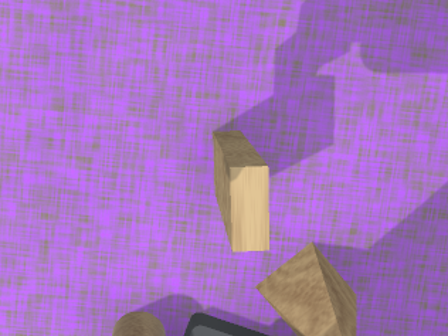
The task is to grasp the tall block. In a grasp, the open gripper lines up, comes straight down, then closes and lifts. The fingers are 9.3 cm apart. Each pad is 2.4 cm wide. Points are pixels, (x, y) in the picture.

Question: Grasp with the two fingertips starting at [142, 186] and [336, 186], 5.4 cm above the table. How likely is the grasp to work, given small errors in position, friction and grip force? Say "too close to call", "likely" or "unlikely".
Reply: likely
